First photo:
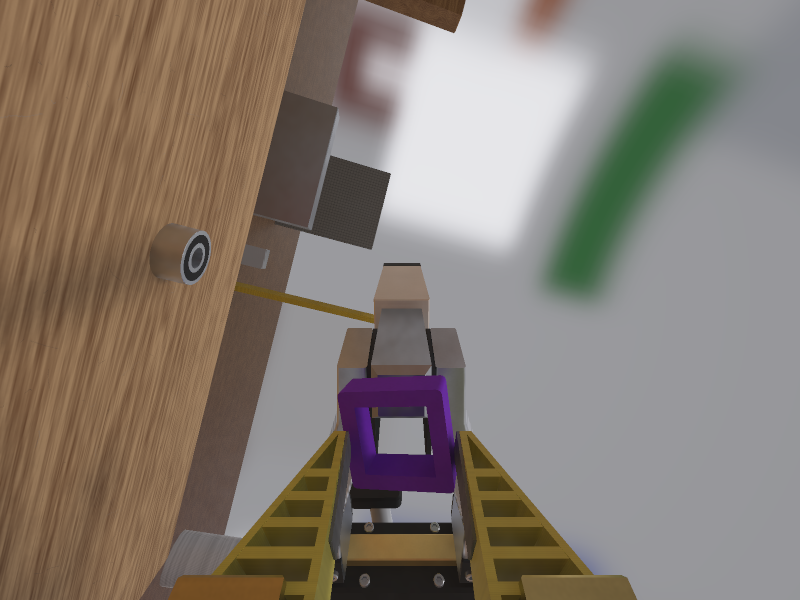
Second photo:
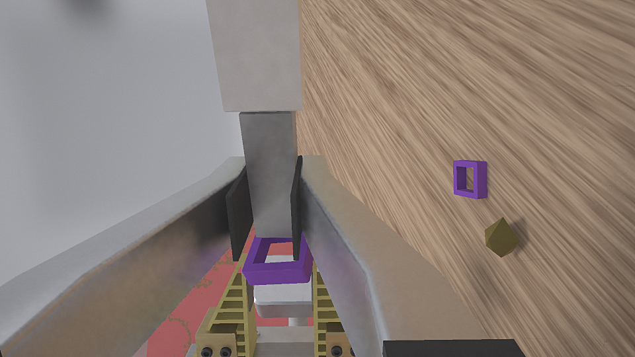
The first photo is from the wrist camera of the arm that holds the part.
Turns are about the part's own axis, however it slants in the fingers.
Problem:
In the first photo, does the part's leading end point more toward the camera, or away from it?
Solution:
Away
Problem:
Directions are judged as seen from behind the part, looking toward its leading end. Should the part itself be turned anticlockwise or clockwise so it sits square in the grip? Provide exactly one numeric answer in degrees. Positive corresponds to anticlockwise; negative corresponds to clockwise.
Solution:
-8
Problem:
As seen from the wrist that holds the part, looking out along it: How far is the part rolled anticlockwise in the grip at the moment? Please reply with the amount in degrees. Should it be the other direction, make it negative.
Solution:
8
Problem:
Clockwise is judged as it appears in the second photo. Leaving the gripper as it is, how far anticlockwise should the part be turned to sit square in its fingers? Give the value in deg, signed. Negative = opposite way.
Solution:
8
